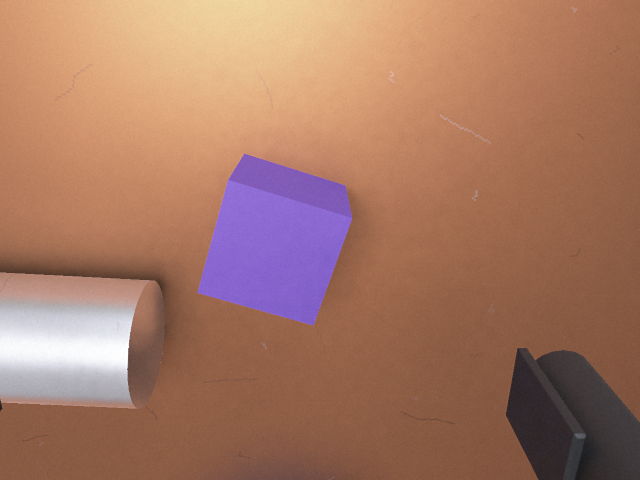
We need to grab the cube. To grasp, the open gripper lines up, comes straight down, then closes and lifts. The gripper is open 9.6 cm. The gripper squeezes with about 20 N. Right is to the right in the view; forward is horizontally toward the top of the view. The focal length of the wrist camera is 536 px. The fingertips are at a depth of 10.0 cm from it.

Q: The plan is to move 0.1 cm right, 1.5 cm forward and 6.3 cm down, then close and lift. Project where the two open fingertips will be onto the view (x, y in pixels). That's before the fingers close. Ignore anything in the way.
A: (113, 199) and (447, 206)

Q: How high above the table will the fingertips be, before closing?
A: 1.5 cm

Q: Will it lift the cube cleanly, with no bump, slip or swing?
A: Yes.

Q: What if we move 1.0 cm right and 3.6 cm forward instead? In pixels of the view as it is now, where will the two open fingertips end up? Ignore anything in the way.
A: (12, 188) and (598, 199)
